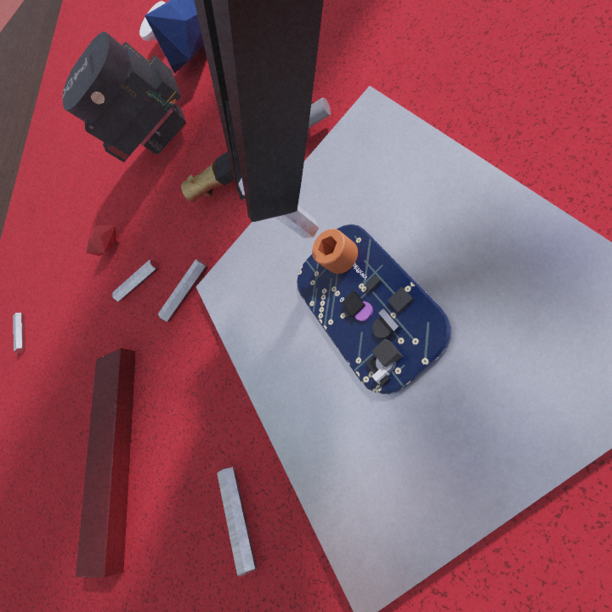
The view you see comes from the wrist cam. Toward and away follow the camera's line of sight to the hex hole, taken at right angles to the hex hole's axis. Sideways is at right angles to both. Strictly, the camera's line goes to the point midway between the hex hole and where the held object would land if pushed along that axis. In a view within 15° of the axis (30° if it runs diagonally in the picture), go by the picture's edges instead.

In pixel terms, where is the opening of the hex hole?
(327, 246)
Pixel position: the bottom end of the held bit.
(310, 229)
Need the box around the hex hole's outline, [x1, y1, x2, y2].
[318, 236, 336, 256]
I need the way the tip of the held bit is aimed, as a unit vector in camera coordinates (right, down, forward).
[0.47, 0.20, 0.86]
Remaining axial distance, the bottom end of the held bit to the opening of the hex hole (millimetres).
7.4 mm
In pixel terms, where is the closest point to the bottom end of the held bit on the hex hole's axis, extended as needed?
(315, 237)
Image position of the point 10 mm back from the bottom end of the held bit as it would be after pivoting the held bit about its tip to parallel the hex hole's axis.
(293, 216)
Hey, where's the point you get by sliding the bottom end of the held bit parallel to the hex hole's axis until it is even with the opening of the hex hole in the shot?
(321, 237)
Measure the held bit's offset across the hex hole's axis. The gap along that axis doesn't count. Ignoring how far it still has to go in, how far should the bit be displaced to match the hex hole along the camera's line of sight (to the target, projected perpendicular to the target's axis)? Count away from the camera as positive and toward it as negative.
-4.6 mm
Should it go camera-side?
Yes.
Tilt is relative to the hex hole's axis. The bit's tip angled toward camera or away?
away
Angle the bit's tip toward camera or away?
toward
